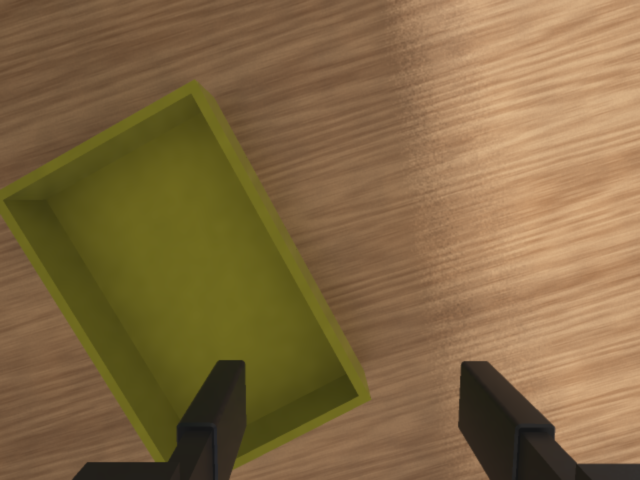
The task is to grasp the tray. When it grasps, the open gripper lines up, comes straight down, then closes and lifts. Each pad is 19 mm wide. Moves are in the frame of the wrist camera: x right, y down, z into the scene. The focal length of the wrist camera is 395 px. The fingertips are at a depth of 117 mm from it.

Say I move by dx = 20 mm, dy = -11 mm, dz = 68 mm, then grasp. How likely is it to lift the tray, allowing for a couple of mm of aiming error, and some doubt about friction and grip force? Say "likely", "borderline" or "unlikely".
borderline

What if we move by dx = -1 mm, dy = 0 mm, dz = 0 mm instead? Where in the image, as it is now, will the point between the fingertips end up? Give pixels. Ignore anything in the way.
(349, 394)

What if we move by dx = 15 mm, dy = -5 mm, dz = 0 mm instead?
(403, 379)

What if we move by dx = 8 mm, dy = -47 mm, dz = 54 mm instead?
(360, 238)

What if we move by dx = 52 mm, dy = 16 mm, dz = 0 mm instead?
(526, 448)

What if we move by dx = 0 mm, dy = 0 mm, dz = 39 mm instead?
(344, 355)

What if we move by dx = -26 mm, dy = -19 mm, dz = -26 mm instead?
(247, 354)

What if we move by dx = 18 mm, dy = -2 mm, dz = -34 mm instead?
(450, 449)

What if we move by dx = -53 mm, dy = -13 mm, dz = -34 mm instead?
(113, 394)
